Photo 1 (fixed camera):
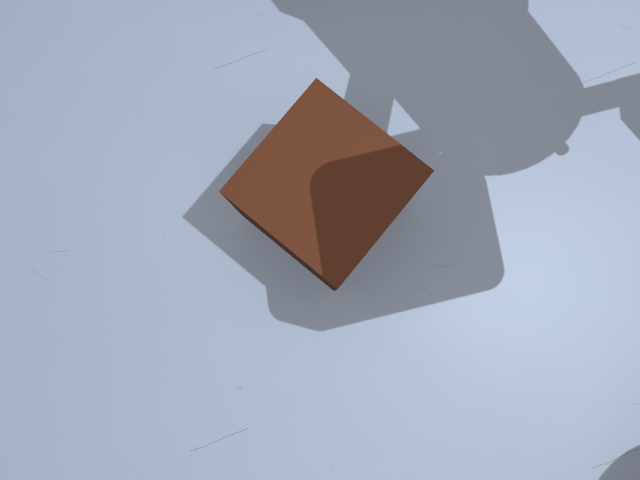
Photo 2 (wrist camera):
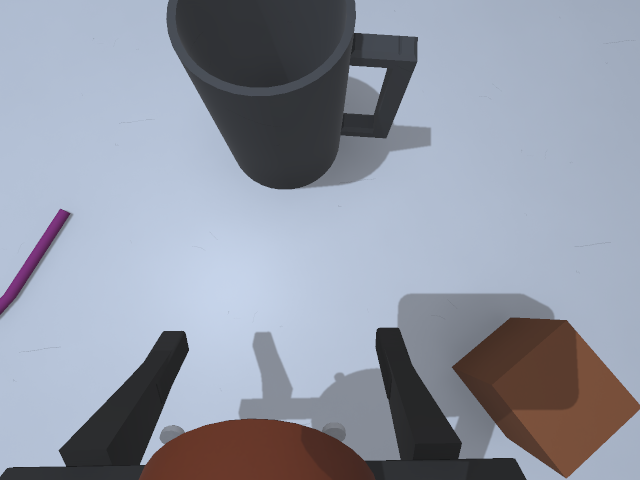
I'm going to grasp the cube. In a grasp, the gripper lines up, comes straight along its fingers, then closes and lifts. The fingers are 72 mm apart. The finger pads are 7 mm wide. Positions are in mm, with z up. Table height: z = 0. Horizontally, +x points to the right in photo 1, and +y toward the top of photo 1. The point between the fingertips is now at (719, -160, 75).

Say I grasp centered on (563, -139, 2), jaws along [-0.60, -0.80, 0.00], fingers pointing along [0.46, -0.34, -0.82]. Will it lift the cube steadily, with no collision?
No.
